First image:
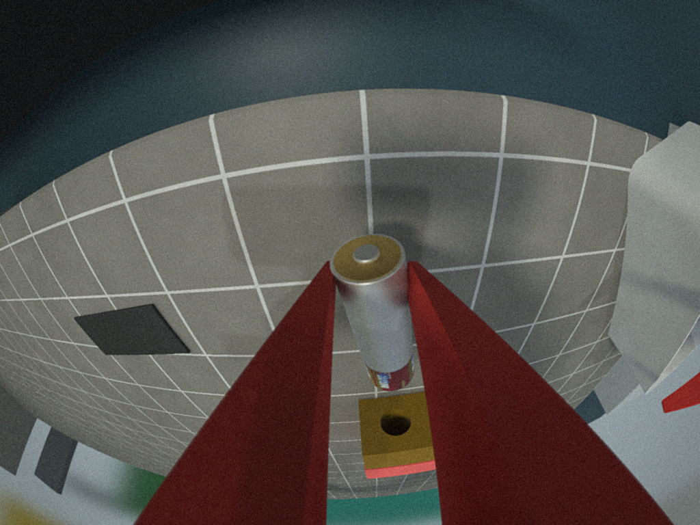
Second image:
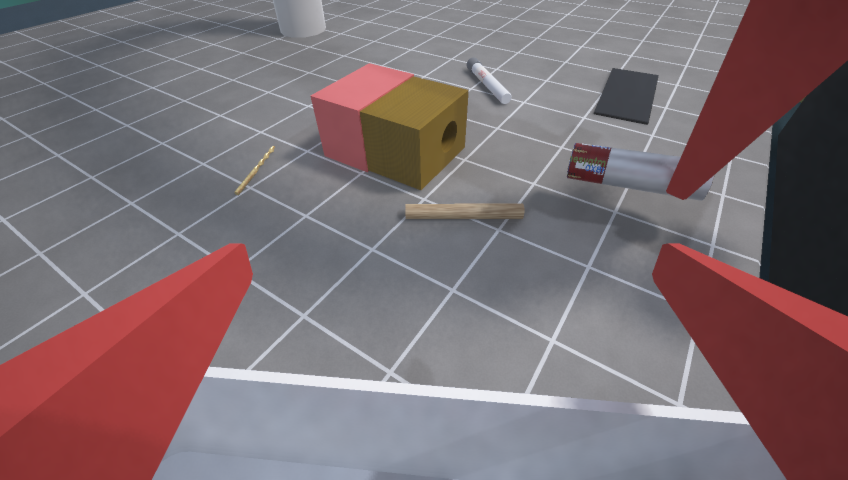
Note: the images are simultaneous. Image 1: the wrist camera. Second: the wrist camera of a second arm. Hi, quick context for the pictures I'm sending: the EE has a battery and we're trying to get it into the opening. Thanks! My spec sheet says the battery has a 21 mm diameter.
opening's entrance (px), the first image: [395, 422]
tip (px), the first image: [391, 371]
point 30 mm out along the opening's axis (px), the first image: [397, 404]
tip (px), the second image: [570, 160]
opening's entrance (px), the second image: [449, 136]
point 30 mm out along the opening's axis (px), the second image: [489, 149]
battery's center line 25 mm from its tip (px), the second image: [616, 167]
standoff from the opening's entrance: 80.6 mm
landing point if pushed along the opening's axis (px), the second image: [453, 126]
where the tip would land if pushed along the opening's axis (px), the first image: [389, 430]
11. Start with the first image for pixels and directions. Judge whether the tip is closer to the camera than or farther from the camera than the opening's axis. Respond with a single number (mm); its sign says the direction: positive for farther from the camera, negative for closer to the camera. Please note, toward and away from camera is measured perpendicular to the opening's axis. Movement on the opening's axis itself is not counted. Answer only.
-6.4
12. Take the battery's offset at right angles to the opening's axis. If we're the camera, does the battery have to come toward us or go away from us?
away from us
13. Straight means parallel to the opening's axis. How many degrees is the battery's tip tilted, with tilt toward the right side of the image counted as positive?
5.2°
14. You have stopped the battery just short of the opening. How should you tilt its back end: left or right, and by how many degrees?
Right, 5.2°
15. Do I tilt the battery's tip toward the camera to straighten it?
Yes.
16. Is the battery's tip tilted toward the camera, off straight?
No.
